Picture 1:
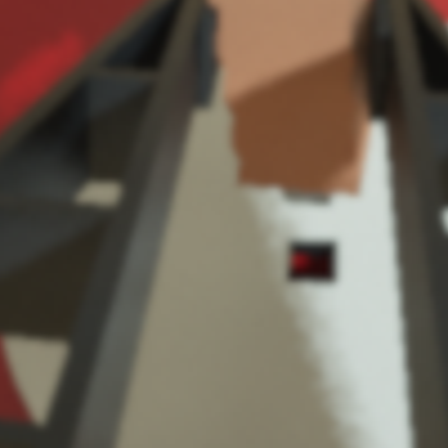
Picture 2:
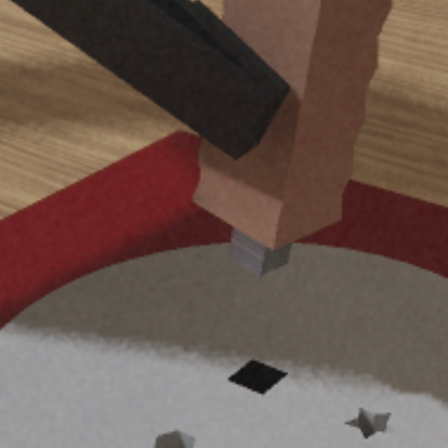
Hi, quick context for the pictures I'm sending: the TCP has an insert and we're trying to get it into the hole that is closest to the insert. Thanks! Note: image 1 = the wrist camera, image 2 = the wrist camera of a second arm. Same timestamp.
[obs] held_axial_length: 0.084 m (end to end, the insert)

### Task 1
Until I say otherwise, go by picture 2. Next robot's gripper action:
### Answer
Tilt the insert's upper end 9° to the left and 3° away from the viewer, pivoting on its lower end. Twist it 6° anticlockwise, as seen from its upper end. Then guide it straight in.
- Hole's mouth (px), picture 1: (313, 261)
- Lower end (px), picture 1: (312, 186)
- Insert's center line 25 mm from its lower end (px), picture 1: (298, 35)
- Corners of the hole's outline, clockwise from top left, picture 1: (289, 238), (338, 240), (336, 284), (286, 282)
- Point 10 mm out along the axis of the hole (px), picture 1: (312, 225)
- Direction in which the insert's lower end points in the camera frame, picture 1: [0.05, 0.75, 0.66]
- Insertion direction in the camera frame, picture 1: [0.00, 0.63, 0.78]
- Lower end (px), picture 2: (258, 261)
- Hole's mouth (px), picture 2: (257, 376)
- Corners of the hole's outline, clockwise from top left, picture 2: (226, 379), (252, 359), (288, 373), (262, 395)
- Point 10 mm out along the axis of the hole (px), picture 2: (257, 319)
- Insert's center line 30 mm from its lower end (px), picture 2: (297, 45)
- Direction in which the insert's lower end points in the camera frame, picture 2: [-0.16, 0.75, 0.64]
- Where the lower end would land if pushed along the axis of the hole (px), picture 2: (258, 377)
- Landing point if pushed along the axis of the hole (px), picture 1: (313, 260)
